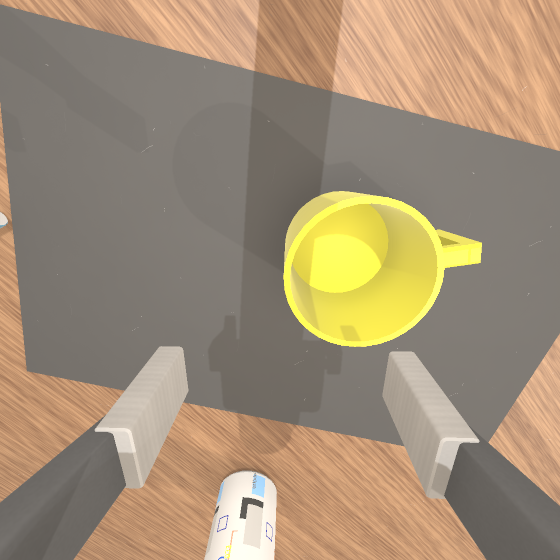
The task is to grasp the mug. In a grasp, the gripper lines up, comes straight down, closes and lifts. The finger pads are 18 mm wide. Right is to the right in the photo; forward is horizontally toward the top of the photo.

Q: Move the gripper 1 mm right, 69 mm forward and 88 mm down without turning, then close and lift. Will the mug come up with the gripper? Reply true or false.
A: false

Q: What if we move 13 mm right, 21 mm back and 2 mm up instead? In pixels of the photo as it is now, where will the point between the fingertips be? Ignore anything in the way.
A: (319, 419)

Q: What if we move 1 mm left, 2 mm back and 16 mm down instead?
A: (283, 351)

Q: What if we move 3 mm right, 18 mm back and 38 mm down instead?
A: (290, 353)

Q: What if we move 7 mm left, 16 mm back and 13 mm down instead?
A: (268, 383)
